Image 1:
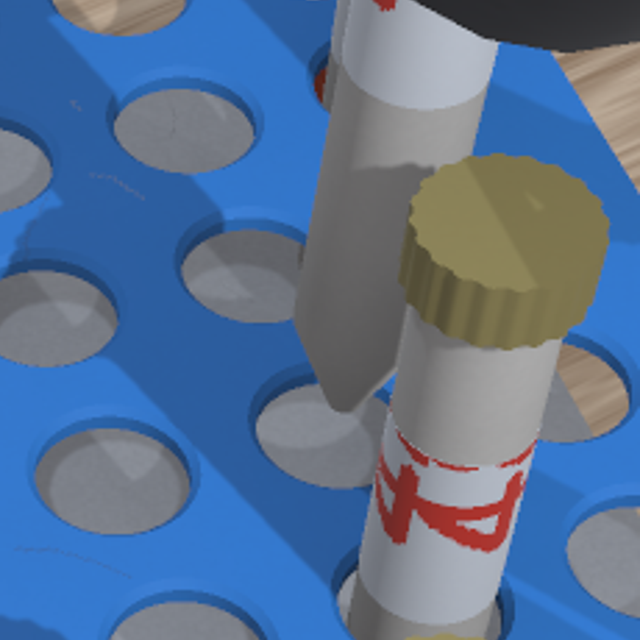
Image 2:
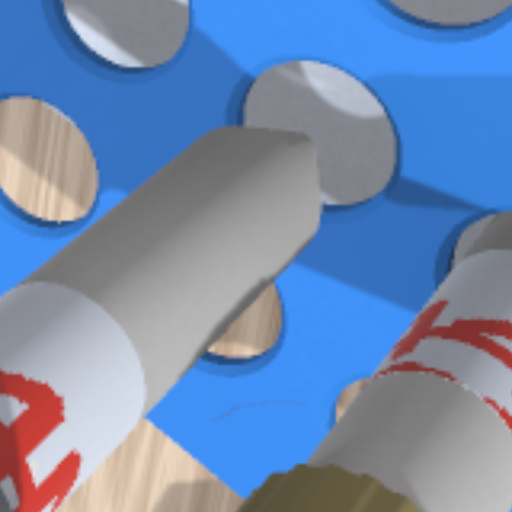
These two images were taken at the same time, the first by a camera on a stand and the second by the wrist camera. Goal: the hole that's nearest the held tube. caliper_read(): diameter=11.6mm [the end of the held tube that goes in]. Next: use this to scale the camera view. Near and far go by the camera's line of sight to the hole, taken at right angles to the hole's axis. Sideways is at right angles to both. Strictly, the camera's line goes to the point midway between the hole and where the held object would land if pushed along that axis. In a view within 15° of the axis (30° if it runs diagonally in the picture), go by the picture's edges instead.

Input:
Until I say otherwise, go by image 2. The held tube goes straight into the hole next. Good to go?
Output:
Yes. It's lined up and straight, so guide it straight in.
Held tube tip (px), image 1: (343, 401)
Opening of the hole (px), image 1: (335, 423)
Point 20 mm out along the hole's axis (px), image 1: (363, 268)
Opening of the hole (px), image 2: (310, 140)
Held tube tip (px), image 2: (299, 148)
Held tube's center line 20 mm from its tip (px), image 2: (197, 241)
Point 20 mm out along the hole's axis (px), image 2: (209, 234)
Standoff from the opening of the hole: 2.8 mm
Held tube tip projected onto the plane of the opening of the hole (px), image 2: (311, 136)
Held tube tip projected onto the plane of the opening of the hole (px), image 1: (339, 422)
